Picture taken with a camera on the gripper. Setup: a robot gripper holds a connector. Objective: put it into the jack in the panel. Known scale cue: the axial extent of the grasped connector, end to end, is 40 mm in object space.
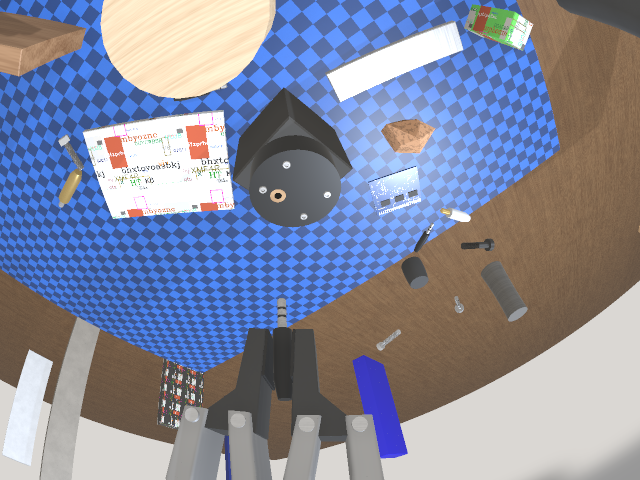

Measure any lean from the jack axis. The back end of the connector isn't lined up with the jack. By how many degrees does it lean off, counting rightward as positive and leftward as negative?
-3.2°

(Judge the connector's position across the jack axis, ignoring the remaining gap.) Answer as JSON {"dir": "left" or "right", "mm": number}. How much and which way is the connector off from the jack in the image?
{"dir": "left", "mm": 2.0}

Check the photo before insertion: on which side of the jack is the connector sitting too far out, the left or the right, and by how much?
The left, 2.0 mm

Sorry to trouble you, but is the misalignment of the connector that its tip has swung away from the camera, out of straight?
No

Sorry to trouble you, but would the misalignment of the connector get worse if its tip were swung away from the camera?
No

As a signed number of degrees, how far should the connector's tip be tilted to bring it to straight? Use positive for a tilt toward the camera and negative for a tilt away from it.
-5.9°
